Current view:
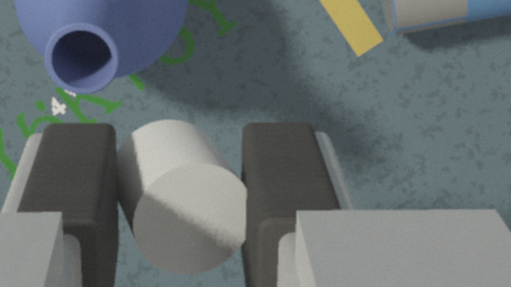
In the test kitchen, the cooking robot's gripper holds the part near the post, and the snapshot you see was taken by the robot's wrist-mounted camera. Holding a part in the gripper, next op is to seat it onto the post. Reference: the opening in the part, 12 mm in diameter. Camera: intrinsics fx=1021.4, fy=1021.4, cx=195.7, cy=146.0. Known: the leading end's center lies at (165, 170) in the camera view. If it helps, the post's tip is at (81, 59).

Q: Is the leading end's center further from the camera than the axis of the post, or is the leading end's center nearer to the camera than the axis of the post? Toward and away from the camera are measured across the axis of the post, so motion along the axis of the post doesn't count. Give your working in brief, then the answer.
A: Leading end at (165, 170), post at (81, 59)
Gap along the axis ≈ 7.2 mm
Pushed straight on, it lands at (165, 151)
Its miss has a component of 78.6 px further from the camera
Scale that way ≈ 6.63 px/mm
Offset = 78.6 / 6.63 = 11.9 mm
Answer: further
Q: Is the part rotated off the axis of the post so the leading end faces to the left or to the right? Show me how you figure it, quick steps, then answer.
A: Leading end at (165, 170)
10 mm back along its center line: (182, 200)
If it were straight, that would be at (164, 201)
The difference has a component of 17.6 px to the right
At about 7.74 px/mm, that's 17.6 / 7.74 = 2.3 mm
Its back end leans asin(2.3 / 10) = 13° that way, so its leading end points to the left
Answer: left
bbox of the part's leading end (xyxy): [110, 119, 218, 220]
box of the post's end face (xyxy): [44, 23, 119, 94]
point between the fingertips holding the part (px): (179, 187)
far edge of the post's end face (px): (77, 94)
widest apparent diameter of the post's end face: 75 px
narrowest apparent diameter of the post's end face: 71 px
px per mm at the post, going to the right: 7.2
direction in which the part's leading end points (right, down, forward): [-0.25, -0.36, 0.90]
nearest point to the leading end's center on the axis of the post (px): (77, 75)
